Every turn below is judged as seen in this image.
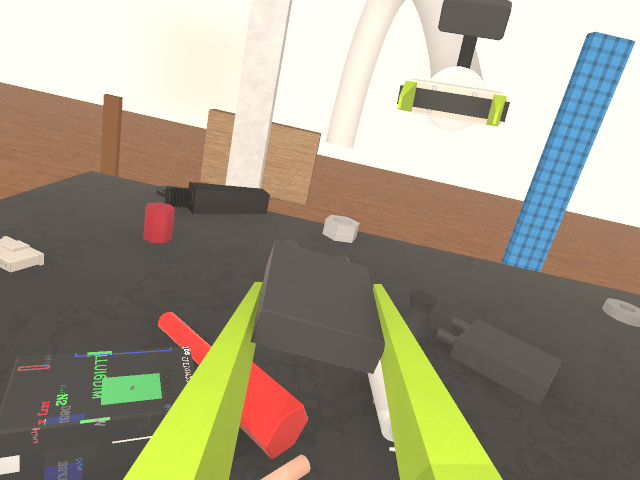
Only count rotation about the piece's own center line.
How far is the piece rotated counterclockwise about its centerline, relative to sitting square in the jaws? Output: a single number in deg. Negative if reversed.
-18
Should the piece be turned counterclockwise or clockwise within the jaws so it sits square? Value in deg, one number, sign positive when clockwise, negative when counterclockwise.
-18
